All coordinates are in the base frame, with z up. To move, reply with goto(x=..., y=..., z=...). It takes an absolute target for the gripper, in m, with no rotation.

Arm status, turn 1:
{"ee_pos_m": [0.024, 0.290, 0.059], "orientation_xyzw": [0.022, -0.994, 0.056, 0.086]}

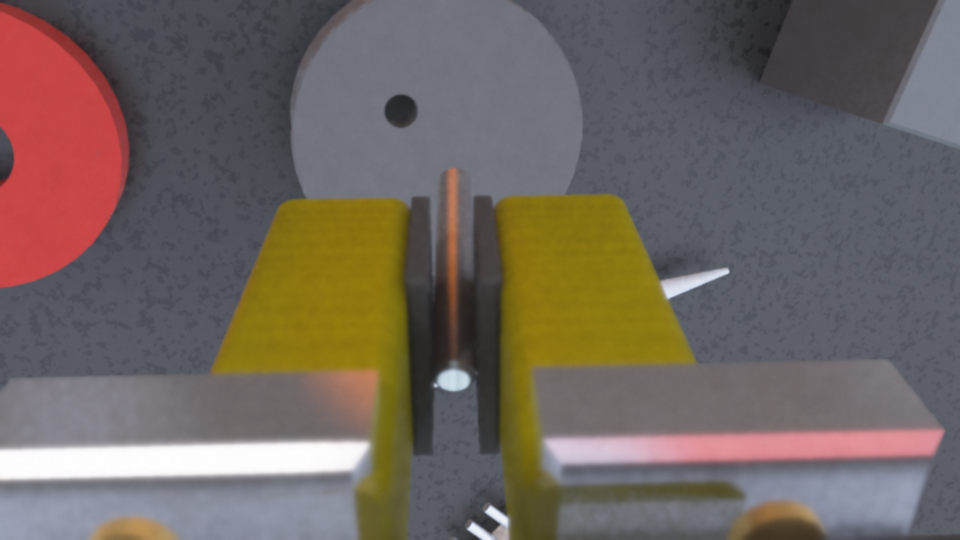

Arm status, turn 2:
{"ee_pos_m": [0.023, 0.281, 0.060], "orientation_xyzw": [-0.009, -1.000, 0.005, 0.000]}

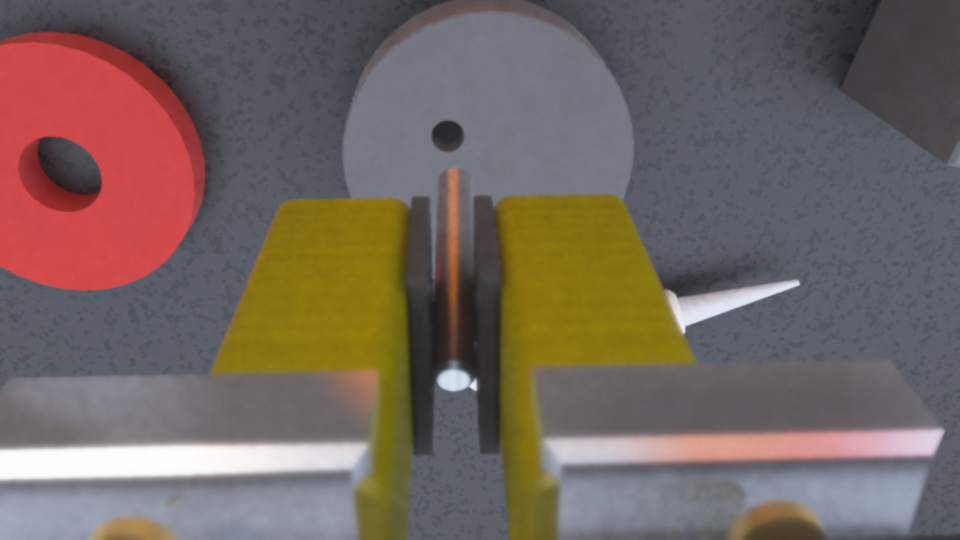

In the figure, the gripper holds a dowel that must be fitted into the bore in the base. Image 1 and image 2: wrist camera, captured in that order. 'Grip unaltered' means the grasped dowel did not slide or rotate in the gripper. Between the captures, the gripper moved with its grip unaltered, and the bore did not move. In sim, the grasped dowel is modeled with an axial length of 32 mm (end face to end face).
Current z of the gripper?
0.060 m
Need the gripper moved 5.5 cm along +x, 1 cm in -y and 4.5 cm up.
goto(x=0.078, y=0.271, z=0.105)
